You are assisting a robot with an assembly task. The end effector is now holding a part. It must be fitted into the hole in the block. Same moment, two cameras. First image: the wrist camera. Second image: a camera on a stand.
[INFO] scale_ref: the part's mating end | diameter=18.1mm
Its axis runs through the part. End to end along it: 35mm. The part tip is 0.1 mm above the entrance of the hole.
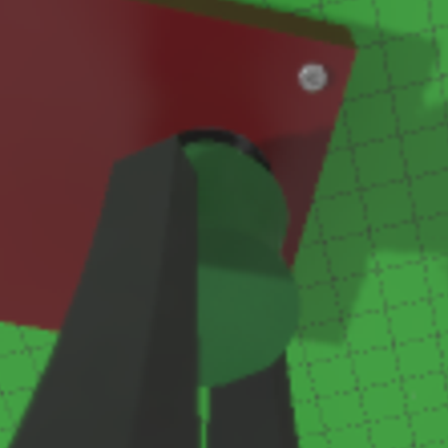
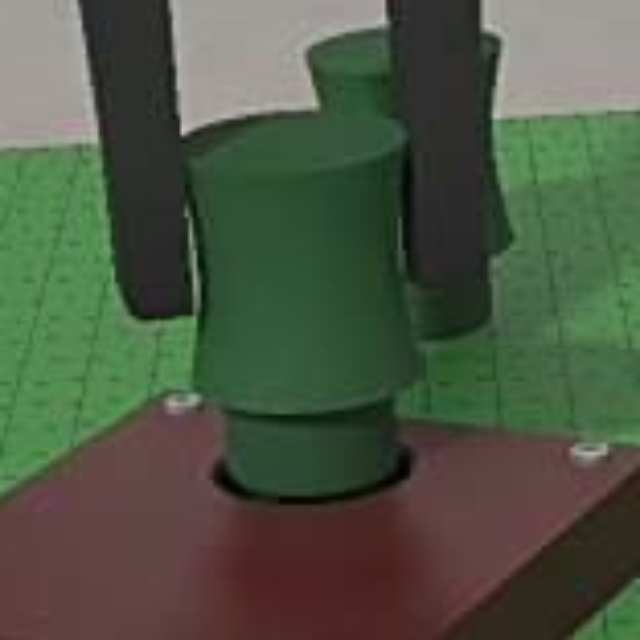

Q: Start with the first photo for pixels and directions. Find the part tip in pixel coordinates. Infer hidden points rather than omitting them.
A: (207, 191)
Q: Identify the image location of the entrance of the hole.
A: (207, 190)
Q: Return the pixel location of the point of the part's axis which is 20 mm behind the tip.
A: (207, 252)
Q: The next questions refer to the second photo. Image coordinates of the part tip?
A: (313, 466)
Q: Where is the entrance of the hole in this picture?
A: (313, 467)
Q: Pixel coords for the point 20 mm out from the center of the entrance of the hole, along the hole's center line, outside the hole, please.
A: (300, 285)
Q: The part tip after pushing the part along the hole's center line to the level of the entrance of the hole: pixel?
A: (313, 467)
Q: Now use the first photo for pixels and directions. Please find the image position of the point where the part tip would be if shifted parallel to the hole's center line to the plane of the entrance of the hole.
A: (207, 190)
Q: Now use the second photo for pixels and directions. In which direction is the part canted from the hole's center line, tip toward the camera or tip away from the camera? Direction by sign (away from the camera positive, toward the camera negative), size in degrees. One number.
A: 0
